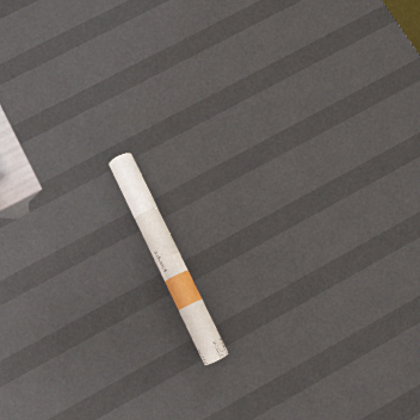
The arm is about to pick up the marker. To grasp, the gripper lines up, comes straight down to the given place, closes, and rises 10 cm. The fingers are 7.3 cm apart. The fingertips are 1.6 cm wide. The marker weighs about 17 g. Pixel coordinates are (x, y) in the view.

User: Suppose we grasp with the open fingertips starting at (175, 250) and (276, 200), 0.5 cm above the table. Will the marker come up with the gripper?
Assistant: No
